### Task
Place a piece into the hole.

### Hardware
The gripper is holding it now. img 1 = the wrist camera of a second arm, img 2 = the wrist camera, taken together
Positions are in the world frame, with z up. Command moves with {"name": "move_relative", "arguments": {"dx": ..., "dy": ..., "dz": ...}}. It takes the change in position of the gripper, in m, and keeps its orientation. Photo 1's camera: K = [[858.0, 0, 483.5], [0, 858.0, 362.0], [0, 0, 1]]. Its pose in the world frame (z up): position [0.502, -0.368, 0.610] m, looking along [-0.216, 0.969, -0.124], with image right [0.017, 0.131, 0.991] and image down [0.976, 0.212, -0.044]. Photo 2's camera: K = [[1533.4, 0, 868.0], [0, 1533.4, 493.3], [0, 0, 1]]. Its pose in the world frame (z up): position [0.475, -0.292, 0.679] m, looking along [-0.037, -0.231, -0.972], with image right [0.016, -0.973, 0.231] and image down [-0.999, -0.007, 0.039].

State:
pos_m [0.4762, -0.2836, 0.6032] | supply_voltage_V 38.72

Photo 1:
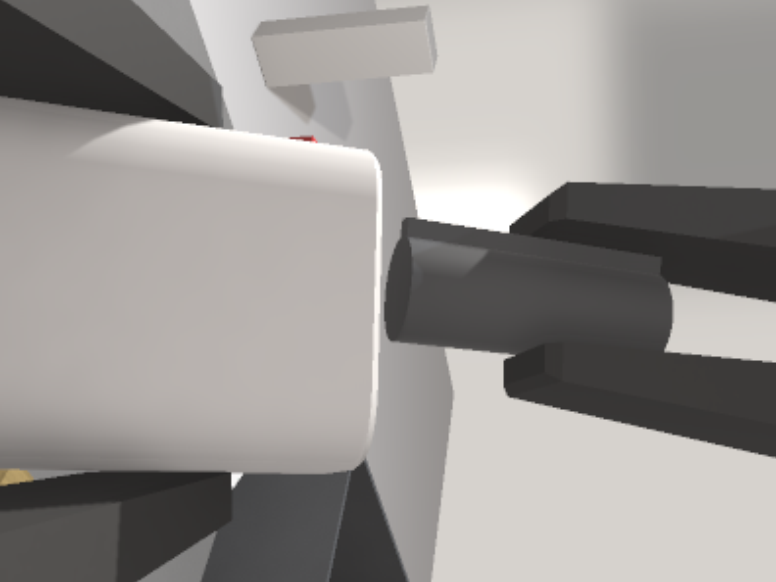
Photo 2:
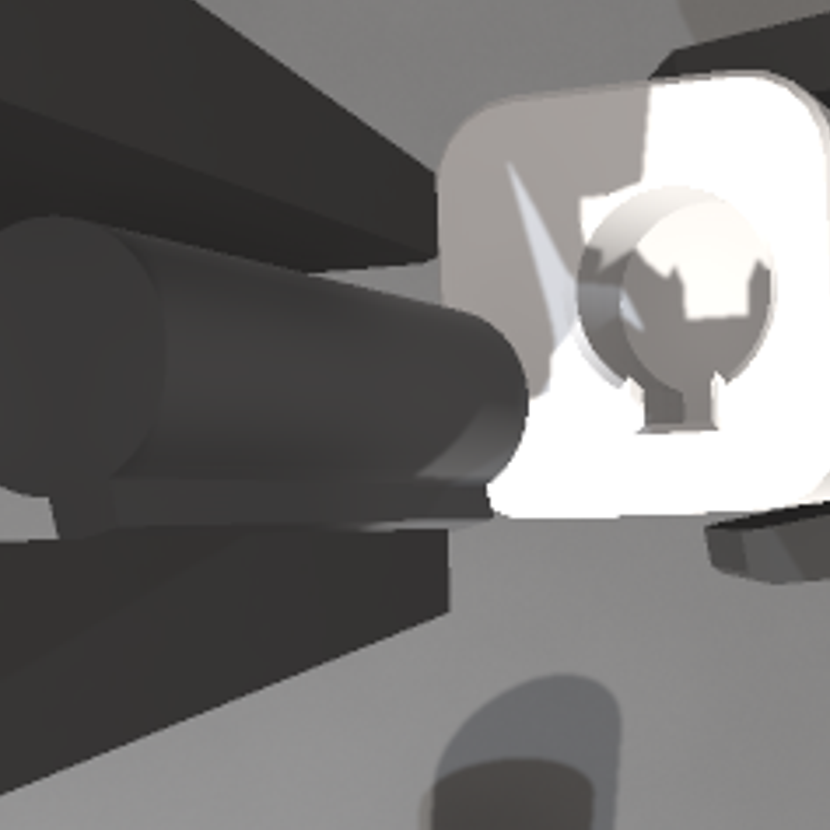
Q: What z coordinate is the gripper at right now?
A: 0.6032
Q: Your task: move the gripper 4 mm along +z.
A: {"name": "move_relative", "arguments": {"dx": 0.0000, "dy": 0.0000, "dz": 0.0040}}
